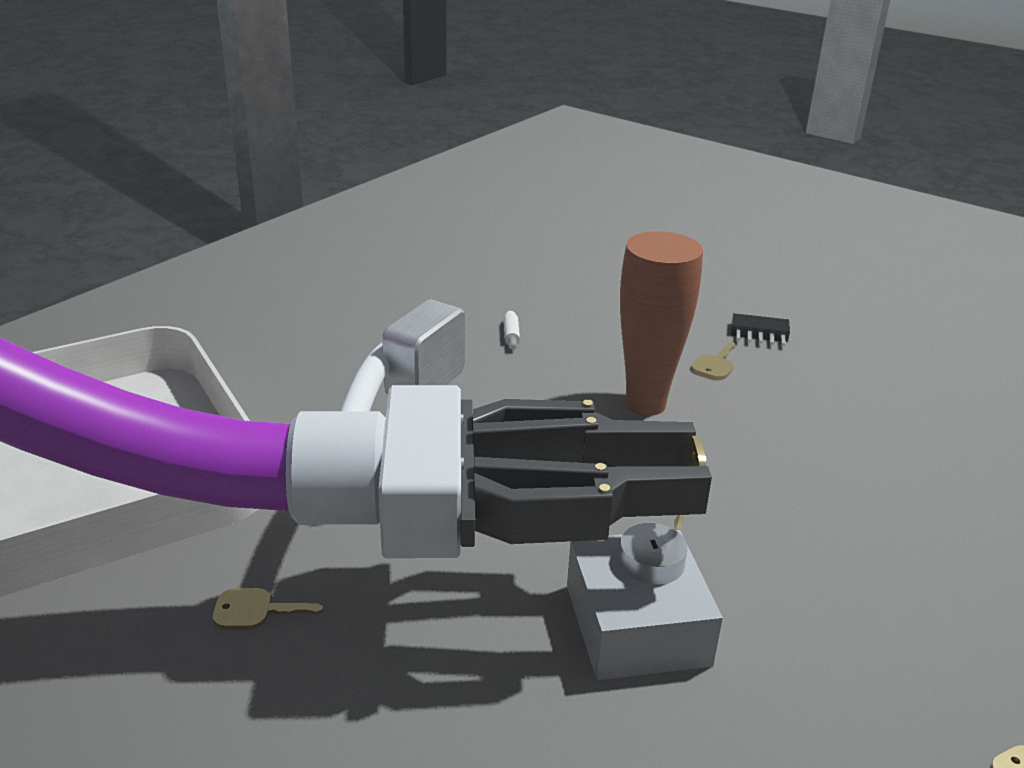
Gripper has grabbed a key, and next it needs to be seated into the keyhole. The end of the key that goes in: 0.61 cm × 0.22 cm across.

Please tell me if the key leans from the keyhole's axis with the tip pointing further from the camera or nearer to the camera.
Further
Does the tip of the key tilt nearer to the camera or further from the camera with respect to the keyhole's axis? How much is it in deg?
Further, 4 degrees
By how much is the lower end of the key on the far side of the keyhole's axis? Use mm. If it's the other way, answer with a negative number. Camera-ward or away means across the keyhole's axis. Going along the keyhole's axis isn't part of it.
12.7
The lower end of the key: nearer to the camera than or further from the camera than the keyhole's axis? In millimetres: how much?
Further, 12.7 mm
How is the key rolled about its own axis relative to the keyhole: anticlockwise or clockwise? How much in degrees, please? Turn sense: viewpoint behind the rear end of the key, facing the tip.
Unclear from this view: probably between 30 degrees clockwise and 1 degree clockwise. A closer look or another angle would help.
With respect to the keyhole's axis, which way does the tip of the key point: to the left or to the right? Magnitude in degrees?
Left, 5 degrees
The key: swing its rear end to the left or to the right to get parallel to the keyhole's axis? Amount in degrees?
Left, 5 degrees
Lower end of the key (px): (676, 528)
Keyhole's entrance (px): (654, 544)
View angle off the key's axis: 47 degrees
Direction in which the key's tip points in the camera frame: [-0.10, 0.79, 0.60]
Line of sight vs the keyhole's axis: 50 degrees
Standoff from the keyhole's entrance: 1.2 mm
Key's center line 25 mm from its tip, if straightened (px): (682, 487)
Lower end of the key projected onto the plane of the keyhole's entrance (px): (675, 530)
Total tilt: 7 degrees
